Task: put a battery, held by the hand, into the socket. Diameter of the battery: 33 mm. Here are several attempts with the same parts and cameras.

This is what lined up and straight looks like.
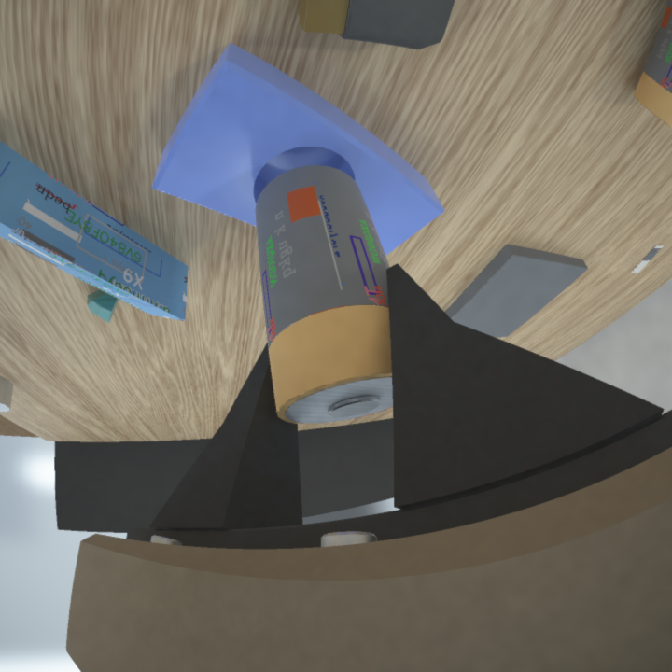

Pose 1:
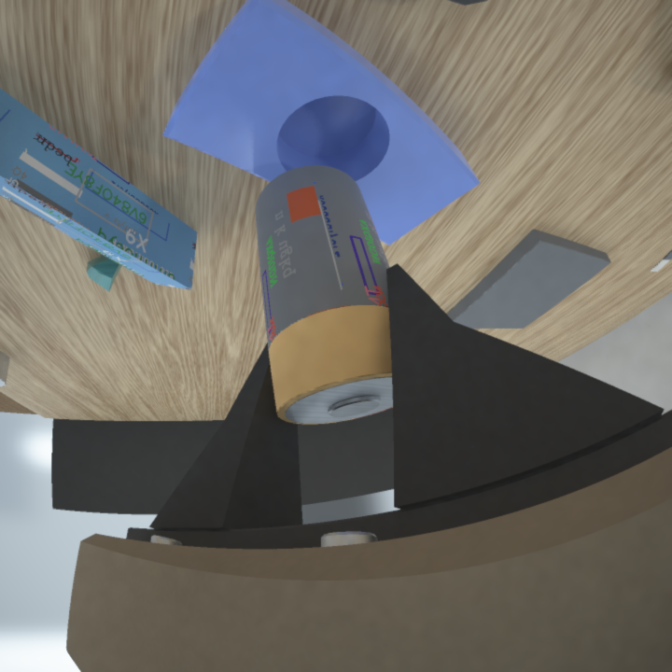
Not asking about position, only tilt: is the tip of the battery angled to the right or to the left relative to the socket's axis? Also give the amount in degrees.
3 degrees left
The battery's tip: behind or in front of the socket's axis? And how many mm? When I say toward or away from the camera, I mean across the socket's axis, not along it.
15 mm behind
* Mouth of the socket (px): (334, 145)

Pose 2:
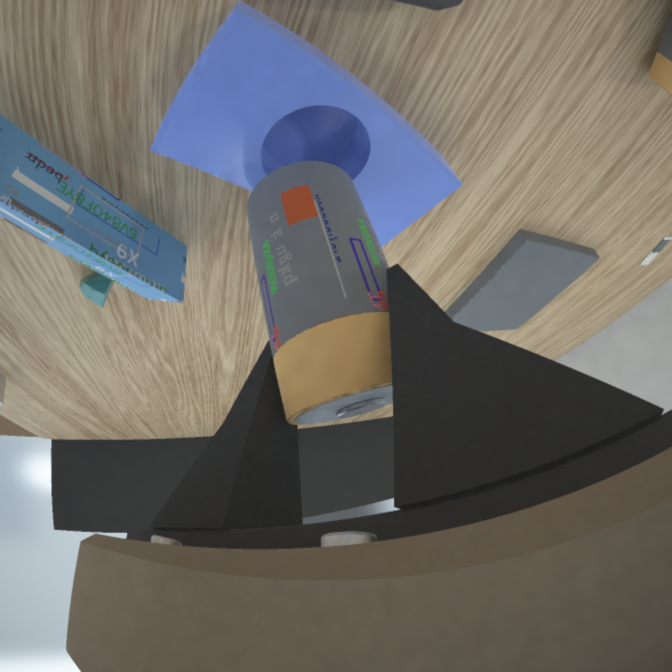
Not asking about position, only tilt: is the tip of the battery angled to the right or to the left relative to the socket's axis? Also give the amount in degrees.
3 degrees left
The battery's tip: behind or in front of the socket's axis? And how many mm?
9 mm behind
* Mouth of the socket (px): (316, 154)

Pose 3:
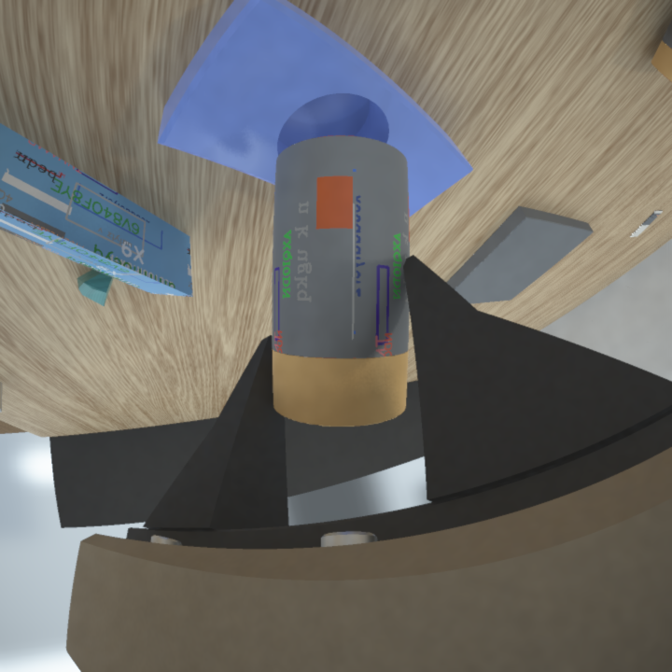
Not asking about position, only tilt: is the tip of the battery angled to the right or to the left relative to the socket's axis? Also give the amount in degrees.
22 degrees right
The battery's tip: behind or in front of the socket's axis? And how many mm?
4 mm in front
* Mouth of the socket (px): (334, 142)

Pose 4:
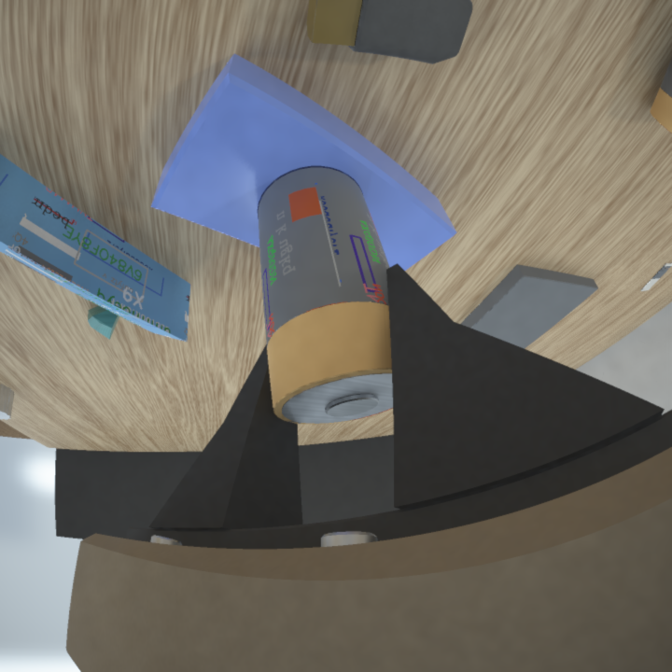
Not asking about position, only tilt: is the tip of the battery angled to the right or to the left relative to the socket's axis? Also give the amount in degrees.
0 degrees
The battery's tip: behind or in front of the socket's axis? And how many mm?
0 mm
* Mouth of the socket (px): (311, 210)

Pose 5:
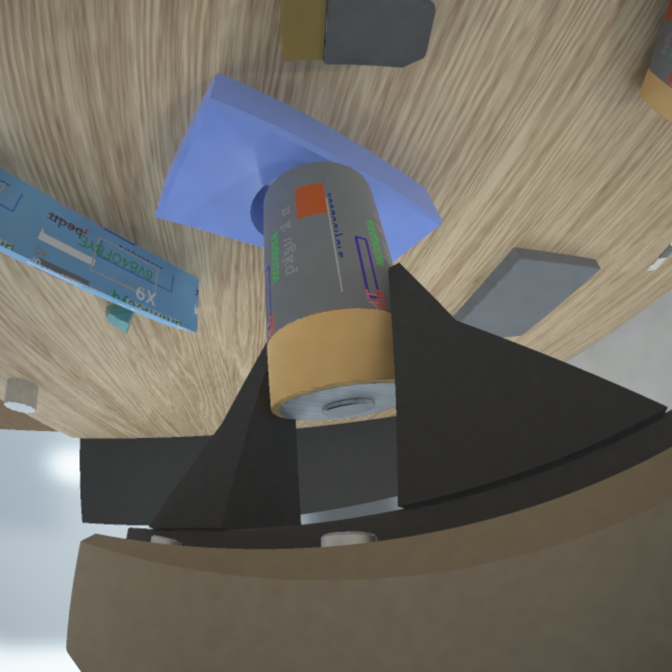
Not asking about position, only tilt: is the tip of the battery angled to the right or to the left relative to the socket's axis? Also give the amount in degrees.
2 degrees right
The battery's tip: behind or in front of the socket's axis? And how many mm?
9 mm in front
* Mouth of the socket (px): (299, 211)
